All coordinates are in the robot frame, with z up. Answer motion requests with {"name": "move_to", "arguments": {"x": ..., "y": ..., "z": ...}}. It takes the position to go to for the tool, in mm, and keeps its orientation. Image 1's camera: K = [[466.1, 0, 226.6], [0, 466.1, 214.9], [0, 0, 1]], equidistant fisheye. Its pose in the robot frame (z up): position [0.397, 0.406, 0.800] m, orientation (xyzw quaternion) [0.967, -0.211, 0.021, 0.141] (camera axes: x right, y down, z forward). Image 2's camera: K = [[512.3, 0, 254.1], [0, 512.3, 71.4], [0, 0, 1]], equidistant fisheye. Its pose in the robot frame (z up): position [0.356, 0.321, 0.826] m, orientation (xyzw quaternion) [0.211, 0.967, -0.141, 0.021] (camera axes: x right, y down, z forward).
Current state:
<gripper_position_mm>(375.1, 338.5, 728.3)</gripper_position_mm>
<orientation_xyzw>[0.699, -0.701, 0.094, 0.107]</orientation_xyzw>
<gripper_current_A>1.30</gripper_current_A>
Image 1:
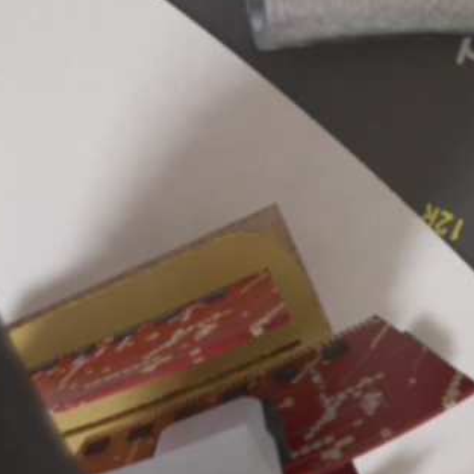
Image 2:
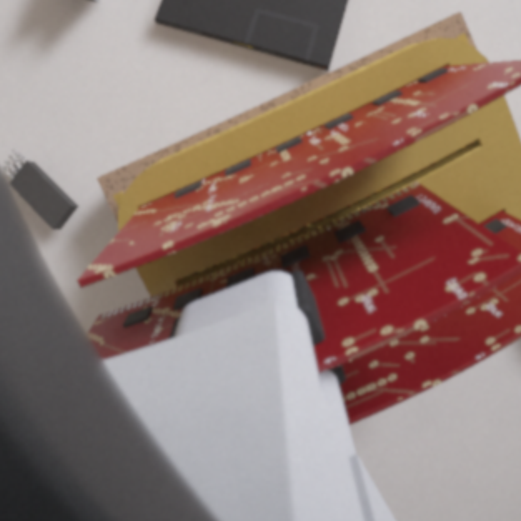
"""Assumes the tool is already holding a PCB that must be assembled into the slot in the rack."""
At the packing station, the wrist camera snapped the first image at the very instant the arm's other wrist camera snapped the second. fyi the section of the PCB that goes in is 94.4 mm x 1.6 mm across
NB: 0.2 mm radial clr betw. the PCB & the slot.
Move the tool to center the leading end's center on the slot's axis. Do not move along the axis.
{"name": "move_to", "arguments": {"x": 351.6, "y": 339.2, "z": 728.1}}
